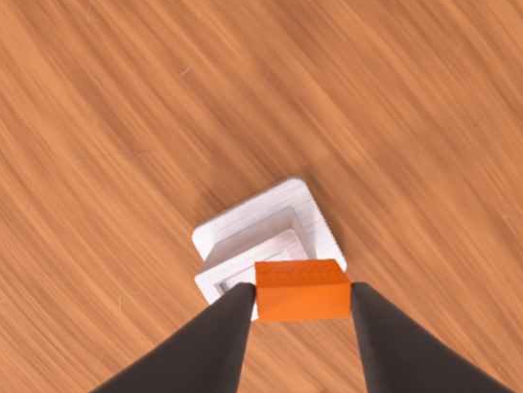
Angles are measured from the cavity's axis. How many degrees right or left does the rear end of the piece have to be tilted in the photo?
6° left.
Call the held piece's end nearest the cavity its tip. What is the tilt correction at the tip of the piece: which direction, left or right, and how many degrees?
Right, 6°
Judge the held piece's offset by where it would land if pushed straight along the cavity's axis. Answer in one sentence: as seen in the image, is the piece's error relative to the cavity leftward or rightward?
Its error is rightward.
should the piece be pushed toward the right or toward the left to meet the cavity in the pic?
toward the left
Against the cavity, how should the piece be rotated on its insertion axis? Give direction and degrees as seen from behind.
Anticlockwise 27°
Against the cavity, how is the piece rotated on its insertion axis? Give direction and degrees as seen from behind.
Clockwise 27°
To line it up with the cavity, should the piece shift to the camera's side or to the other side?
the other side
